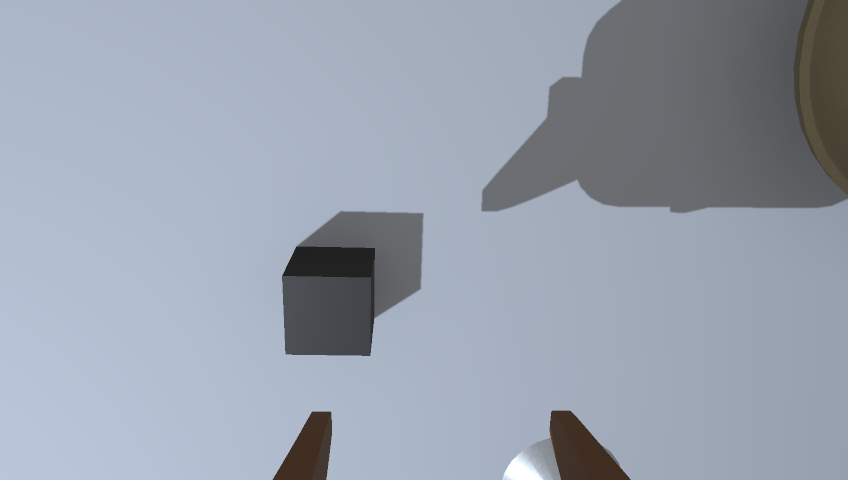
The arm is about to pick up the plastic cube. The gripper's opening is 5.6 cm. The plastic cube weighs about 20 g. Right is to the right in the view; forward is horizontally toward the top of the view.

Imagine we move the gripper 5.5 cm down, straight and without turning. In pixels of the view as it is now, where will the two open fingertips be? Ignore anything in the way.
(349, 324) and (515, 324)

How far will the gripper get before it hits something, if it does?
About 5.0 cm
